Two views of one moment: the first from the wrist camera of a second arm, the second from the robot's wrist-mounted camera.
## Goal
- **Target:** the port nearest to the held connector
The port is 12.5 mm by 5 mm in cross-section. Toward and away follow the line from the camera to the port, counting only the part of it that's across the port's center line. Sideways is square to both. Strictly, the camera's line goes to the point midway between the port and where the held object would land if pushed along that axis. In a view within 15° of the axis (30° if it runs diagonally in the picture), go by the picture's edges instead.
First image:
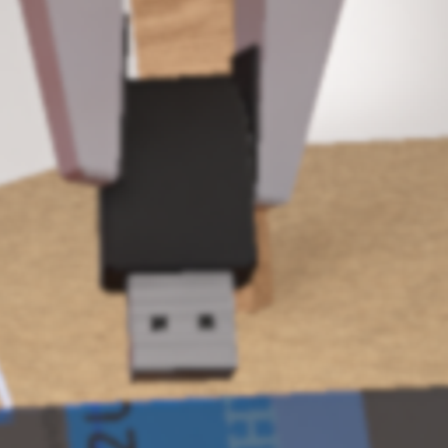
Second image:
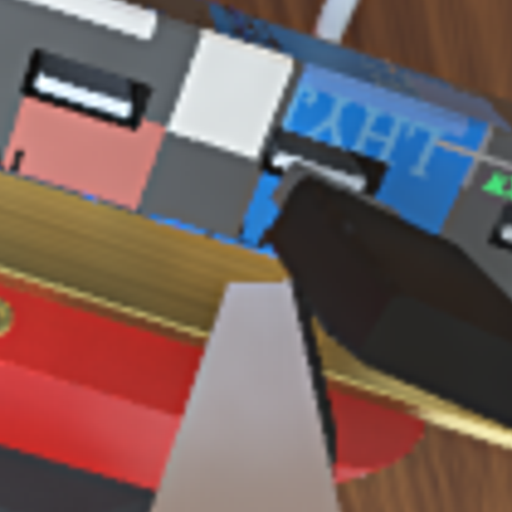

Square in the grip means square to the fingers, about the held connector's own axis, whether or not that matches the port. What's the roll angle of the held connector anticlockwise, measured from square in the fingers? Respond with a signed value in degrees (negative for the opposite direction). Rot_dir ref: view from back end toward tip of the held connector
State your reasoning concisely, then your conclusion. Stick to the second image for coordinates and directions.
Across its tip, its midline runs from [321, 222] to [343, 182]
Square in the fingers, that would run from [331, 224] to [332, 180]
So it's rolled about 29° clockwise
So: -29

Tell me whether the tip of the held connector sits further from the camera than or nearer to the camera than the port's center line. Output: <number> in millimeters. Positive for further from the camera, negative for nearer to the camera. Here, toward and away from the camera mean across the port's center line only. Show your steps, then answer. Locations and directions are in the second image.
The second image: tip at [332, 202], port at [324, 166]
The first image: tip at [182, 376], port at [175, 421]
Let g be the gap along the axis, d the offset away from the second image's camera, and s the offset to the right in the second image
s ≈ -0.7 mm
In the second image it looks 3.5 mm out along the axis: 0.36 g + 0.93 d + 0.01 s = 3.5
In the first image it looks 5.0 mm out along the axis: 0.97 g + 0.11 d - 0.2 s = 5.0
Solving: g = 4.8 mm, d = 1.9 mm
So: 1.9

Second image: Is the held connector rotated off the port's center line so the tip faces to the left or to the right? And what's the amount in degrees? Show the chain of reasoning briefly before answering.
Tip at [332, 202]
30 mm back along its center line: [426, 322]
If it were straight, that would be at [391, 334]
The difference has a component of 37.5 px to the right
At about 12.75 px/mm, that's 37.5 / 12.75 = 2.9 mm
Its back end leans asin(2.9 / 30) = 6° that way, so its tip points to the left
So: 6 degrees left

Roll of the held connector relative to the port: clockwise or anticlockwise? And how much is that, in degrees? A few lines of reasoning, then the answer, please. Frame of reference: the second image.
Across its tip, its midline runs from [321, 222] to [343, 182]
Matched to the port, that would run from [323, 223] to [340, 181]
So it's rolled about 8° clockwise
So: 8 degrees clockwise
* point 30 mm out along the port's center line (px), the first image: [148, 182]
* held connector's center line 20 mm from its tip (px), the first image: [173, 219]
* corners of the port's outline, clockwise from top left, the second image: [275, 125], [390, 163], [371, 207], [257, 170]
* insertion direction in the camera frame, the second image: [-0.01, -0.42, 0.91]
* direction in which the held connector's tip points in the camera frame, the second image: [-0.10, -0.38, 0.92]
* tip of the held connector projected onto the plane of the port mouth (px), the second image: [324, 186]
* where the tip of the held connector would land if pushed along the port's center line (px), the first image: [187, 416]

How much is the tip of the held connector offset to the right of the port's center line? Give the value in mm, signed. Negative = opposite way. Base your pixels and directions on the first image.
1.4
